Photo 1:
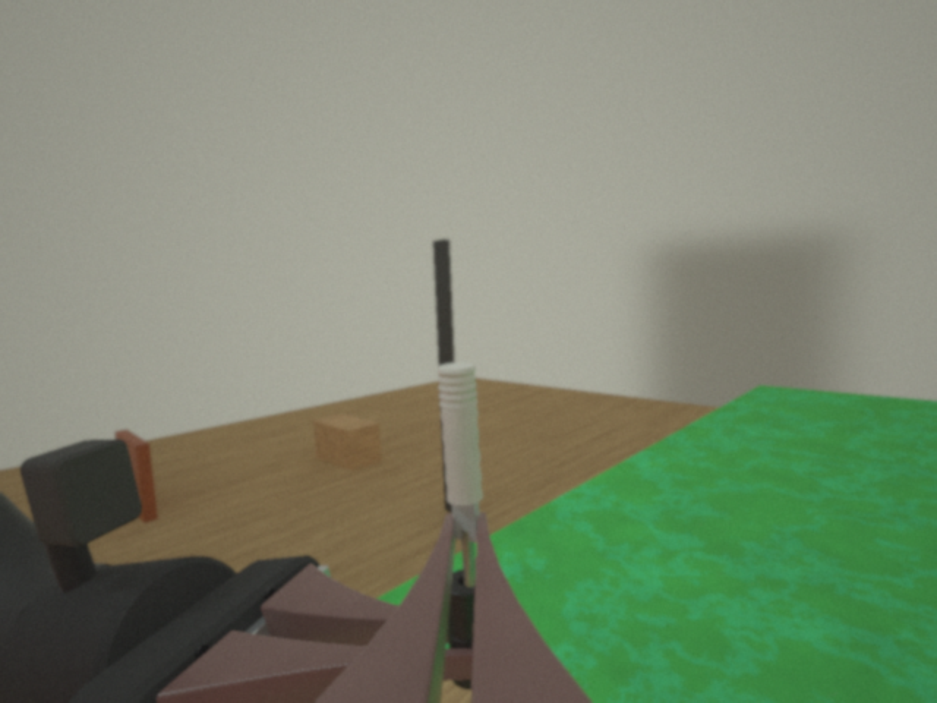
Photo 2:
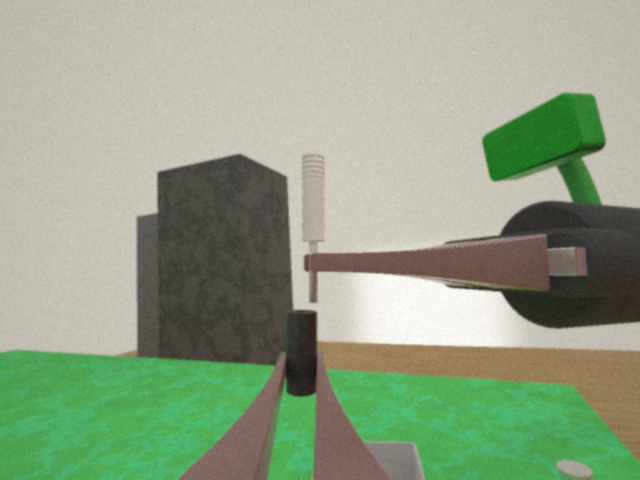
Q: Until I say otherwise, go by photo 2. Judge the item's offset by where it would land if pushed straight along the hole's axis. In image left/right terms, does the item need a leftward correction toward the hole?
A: Yes
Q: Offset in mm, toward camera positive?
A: -3.8 mm
